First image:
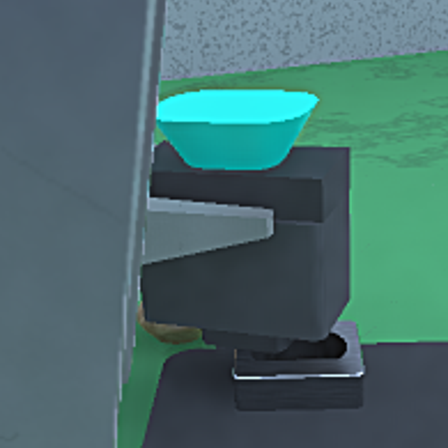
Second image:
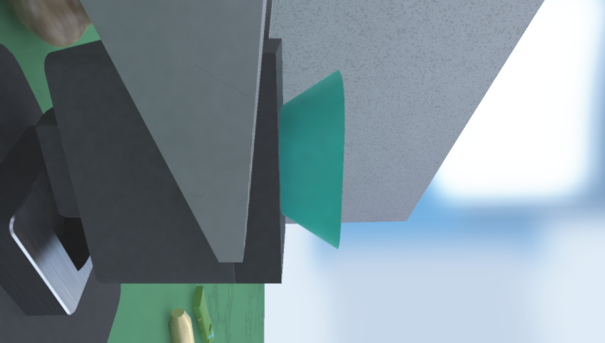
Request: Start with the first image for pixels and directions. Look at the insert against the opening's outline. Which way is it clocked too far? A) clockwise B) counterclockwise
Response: A
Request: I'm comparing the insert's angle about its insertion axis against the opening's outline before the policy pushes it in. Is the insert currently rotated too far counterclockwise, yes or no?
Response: No.
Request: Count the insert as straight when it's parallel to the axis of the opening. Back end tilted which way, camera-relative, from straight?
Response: Toward the camera.
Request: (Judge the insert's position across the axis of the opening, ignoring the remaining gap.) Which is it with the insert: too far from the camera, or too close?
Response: Too far from the camera, 7.5 mm.
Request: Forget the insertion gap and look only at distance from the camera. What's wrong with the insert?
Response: Too far from the camera.
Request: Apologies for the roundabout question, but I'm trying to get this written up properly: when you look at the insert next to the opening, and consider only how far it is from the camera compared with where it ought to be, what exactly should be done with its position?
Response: Move it closer to the camera
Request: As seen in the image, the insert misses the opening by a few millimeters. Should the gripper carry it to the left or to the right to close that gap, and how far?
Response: To the right, 14.7 mm
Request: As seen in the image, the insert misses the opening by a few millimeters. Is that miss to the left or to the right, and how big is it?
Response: To the left, 14.7 mm
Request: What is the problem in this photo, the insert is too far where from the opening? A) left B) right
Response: A
